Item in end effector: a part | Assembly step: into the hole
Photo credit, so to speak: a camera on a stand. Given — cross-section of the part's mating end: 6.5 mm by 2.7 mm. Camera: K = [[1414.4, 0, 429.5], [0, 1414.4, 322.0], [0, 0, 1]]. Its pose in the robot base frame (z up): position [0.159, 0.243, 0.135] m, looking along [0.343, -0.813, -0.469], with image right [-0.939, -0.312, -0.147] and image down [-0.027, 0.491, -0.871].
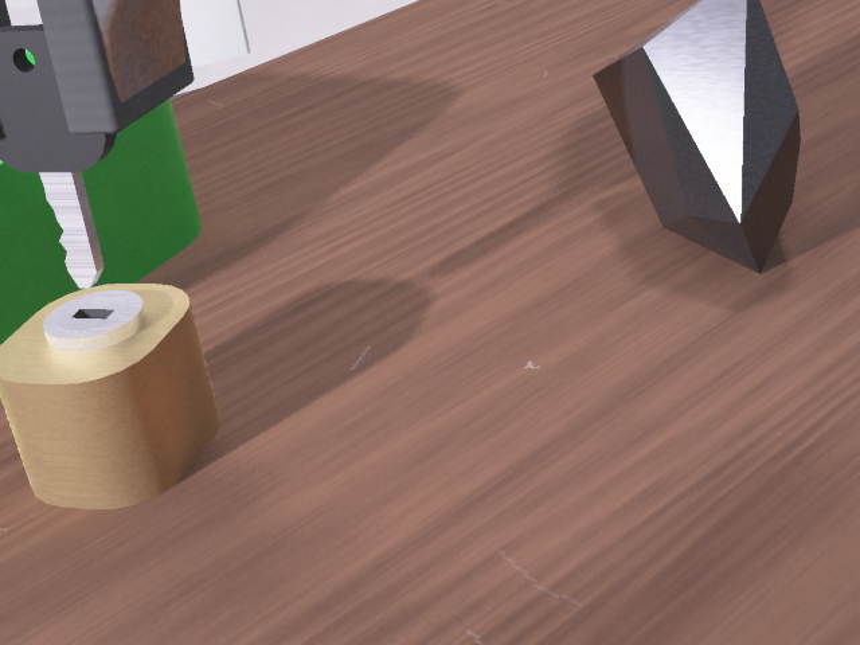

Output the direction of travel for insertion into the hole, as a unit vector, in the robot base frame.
[0.00, 0.00, -1.00]

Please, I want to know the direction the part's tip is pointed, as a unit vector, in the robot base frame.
[0.00, 0.05, -1.00]

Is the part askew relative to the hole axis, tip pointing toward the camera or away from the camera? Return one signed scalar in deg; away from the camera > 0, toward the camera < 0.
-2

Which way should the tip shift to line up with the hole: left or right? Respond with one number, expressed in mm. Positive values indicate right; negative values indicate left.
-0.6

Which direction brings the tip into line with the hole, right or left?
Left

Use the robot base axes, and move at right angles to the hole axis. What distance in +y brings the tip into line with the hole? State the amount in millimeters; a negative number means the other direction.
-0.4

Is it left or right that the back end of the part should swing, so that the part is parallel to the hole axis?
Left

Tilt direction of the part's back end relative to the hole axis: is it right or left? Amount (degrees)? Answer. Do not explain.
Right, 2°

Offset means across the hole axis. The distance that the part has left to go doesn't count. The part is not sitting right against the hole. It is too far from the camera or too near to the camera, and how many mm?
Too near to the camera, by 0.9 mm.

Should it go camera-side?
No.
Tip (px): (88, 284)
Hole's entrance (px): (93, 313)
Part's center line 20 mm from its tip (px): (60, 176)
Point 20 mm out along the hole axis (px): (62, 210)
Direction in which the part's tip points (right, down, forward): [0.13, 0.89, 0.43]

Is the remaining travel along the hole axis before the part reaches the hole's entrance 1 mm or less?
No
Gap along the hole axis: 6.0 mm
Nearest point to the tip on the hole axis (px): (84, 283)
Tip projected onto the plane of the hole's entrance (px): (97, 315)
